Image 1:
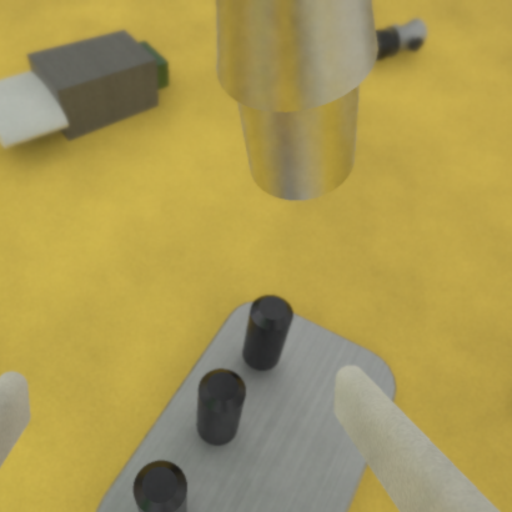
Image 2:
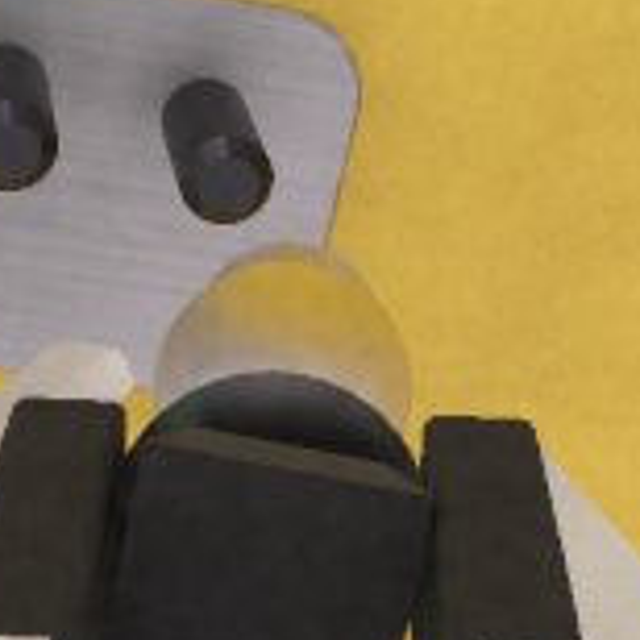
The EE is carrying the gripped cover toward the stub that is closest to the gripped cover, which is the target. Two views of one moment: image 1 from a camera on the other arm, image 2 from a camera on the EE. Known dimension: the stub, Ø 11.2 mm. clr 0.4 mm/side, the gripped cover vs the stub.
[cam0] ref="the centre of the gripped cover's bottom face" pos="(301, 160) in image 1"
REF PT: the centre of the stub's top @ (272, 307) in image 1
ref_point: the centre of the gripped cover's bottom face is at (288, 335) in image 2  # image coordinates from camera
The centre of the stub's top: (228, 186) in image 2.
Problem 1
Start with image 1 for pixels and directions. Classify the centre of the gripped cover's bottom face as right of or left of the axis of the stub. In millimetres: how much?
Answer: left, 1.6 mm

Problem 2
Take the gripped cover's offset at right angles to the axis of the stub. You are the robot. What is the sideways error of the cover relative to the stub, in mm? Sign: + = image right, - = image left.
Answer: -1.6 mm

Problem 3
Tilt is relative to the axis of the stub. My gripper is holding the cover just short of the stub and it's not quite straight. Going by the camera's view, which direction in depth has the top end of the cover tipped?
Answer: Toward the camera

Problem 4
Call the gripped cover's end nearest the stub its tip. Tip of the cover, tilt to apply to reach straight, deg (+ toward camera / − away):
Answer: 9°

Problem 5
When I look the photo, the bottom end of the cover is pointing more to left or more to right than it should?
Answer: right

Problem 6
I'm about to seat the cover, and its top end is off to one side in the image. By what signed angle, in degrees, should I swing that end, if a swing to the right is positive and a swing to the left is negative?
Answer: 12°
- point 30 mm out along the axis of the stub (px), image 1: (293, 225)
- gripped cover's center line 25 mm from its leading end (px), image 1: (292, 30)
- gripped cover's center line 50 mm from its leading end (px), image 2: (273, 485)
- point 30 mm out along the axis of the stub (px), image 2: (264, 286)
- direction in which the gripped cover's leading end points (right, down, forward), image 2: [-0.04, -0.06, 1.00]
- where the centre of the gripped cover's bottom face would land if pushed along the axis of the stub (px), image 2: (228, 173)
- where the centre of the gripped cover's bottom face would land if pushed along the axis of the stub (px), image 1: (266, 306)

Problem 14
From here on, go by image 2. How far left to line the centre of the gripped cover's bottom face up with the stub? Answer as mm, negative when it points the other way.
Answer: 0.5

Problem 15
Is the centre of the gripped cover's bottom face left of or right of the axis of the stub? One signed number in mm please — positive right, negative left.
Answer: 0.5
